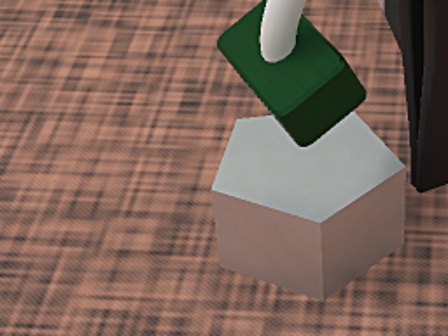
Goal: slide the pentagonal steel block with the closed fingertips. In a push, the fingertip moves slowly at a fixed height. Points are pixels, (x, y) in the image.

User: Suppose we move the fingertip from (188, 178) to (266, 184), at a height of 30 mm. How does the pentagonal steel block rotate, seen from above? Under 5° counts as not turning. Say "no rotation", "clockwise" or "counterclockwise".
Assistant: no rotation
